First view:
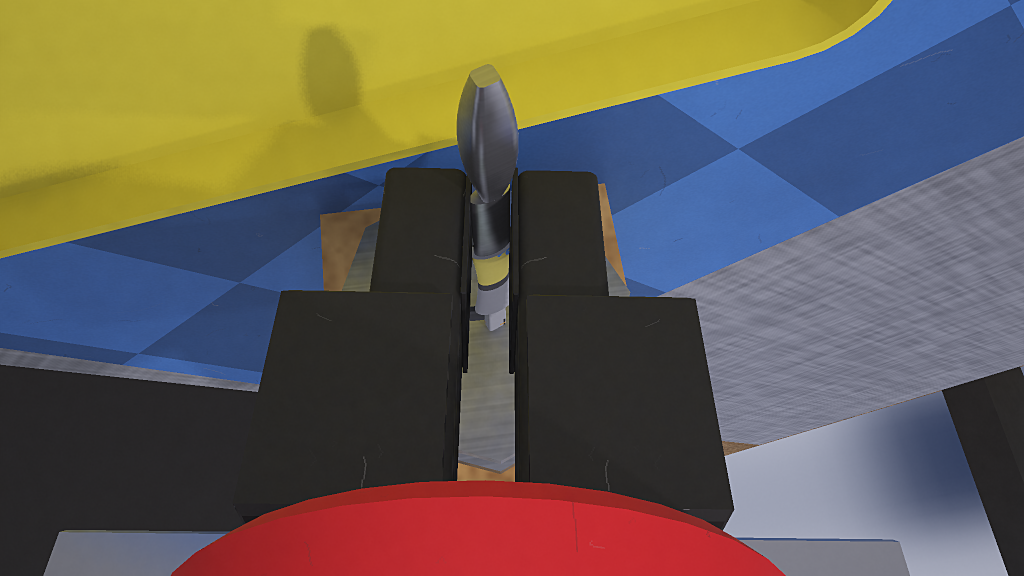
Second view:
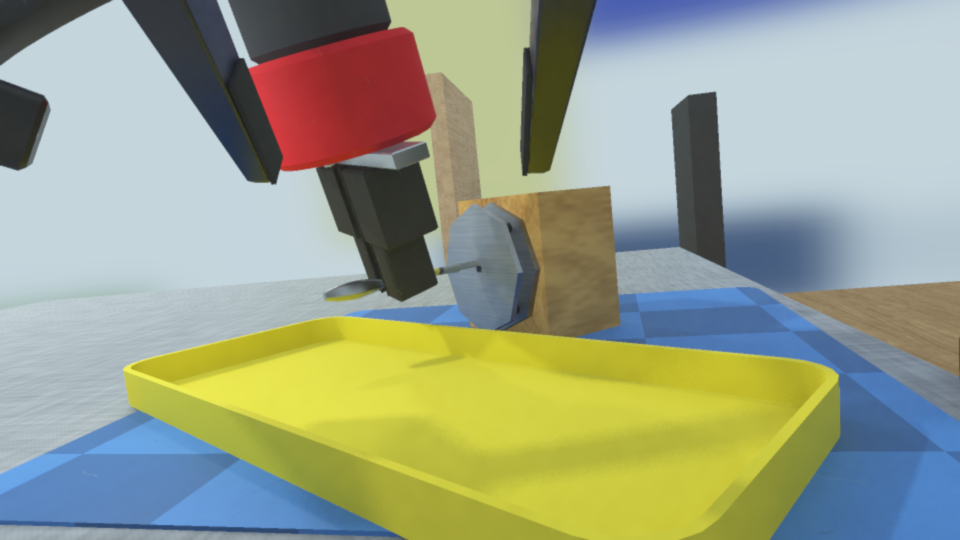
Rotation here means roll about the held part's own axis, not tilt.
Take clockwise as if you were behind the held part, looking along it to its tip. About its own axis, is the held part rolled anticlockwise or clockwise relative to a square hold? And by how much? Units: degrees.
29 deg anticlockwise
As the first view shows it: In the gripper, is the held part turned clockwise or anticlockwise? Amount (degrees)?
29 deg anticlockwise
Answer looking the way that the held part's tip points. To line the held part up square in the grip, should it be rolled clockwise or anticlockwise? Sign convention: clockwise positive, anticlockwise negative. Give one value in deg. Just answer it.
29
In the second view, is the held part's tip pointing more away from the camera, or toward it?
Away
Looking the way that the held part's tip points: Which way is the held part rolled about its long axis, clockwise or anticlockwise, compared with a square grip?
Anticlockwise
